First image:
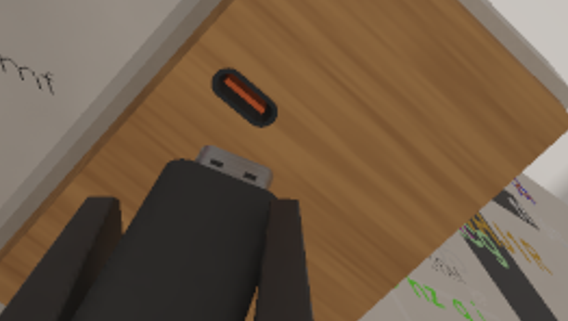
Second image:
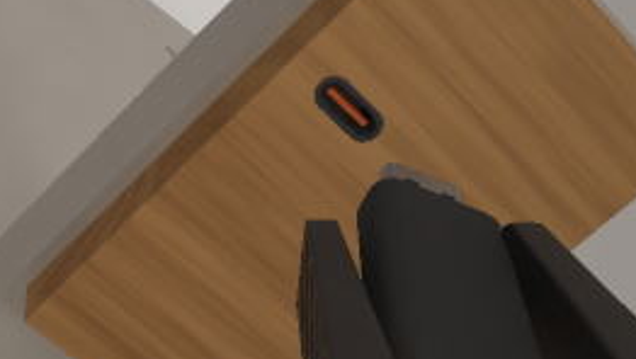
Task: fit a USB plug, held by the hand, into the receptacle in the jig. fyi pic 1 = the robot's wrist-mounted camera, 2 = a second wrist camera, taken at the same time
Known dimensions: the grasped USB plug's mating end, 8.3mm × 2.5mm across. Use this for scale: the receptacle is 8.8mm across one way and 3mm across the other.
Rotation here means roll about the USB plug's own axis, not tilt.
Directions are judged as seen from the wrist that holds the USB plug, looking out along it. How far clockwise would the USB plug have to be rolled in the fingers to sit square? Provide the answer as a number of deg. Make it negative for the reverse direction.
-19
